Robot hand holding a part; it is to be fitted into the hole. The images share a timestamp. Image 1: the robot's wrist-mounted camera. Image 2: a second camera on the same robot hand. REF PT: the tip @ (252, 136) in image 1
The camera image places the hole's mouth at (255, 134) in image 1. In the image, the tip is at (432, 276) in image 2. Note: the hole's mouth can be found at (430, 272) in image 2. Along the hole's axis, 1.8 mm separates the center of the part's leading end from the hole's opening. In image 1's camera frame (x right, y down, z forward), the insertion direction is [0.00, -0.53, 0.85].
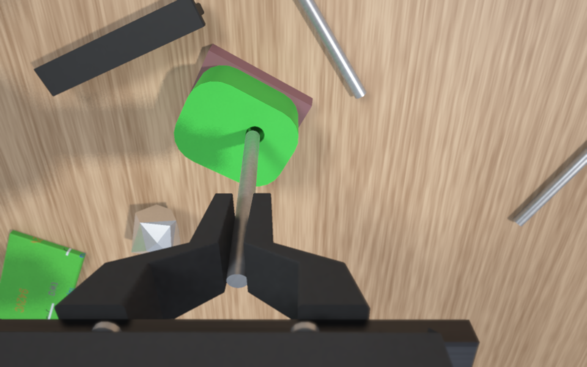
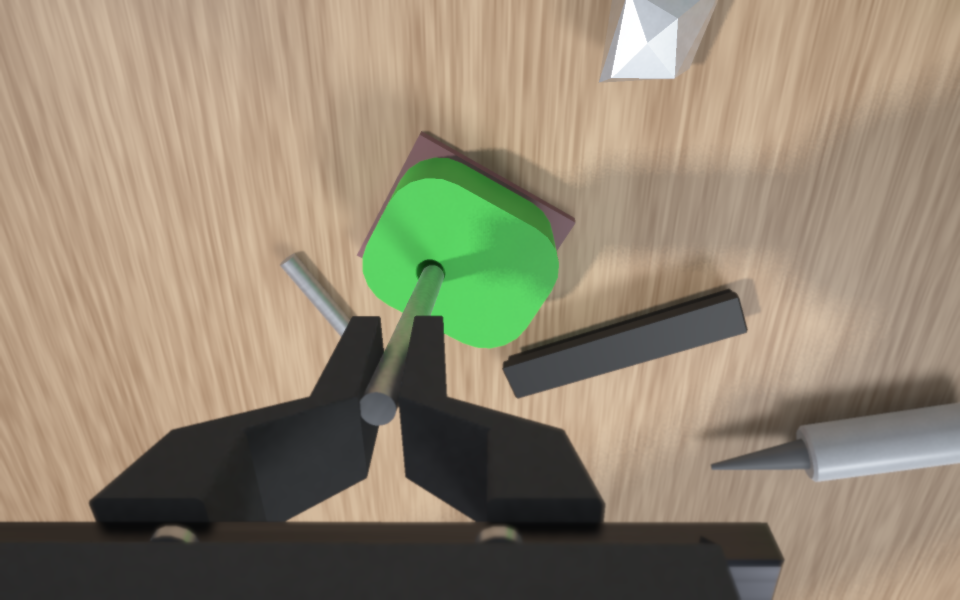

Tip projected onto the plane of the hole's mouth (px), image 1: (253, 134)
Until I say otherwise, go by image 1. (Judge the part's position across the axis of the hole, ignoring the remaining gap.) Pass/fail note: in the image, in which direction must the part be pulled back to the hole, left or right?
Right
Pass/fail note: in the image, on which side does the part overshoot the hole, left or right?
Left
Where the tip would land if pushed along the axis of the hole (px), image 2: (433, 273)
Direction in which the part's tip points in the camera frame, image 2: [0.05, -0.32, 0.95]
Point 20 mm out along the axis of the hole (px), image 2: (421, 308)
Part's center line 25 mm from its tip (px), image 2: (418, 311)
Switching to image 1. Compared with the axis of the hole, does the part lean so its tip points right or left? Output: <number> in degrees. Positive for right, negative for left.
-3
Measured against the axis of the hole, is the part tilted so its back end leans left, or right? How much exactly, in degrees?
3° right
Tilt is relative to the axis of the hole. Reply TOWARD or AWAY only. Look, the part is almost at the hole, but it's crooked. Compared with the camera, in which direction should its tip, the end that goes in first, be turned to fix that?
AWAY
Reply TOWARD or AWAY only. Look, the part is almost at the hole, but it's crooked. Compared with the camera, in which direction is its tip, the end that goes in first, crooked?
TOWARD
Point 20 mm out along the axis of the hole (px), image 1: (250, 160)
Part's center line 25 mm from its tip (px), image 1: (248, 177)
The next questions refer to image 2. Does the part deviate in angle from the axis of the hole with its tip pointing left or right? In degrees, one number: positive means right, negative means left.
3
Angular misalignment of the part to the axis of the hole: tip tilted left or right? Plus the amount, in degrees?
3° right
